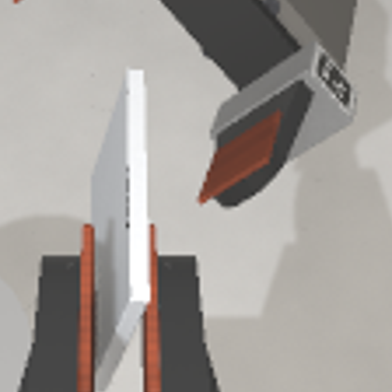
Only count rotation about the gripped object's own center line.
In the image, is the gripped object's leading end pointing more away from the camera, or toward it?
away
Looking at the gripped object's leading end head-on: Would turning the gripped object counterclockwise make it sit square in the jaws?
no
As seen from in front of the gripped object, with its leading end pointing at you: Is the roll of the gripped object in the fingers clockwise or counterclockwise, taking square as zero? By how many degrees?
12° counterclockwise
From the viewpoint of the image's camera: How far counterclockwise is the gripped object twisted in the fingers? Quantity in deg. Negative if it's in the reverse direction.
-12
